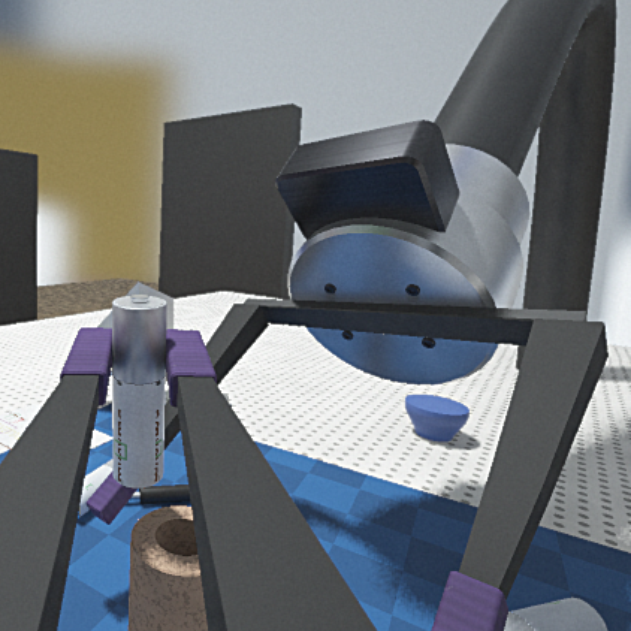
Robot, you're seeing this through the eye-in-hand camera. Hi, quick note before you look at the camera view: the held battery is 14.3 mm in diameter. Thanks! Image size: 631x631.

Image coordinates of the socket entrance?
[183, 536]
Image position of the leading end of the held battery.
[138, 473]
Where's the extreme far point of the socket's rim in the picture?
[182, 518]
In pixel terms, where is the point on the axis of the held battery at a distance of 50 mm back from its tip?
[139, 301]
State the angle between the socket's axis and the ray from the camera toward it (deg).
55°
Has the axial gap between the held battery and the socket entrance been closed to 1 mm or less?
No
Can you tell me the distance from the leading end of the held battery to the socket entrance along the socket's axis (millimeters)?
9.6 mm
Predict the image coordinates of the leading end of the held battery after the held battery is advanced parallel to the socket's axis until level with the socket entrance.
[137, 505]
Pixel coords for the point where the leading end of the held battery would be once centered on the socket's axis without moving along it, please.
[184, 501]
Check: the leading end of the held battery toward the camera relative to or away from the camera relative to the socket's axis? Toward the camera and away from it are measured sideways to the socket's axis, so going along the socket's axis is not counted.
Away
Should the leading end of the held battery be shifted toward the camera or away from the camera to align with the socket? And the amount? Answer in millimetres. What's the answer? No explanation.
Toward, 12.4 mm
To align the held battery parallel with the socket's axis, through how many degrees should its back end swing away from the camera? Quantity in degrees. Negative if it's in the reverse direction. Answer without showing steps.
5
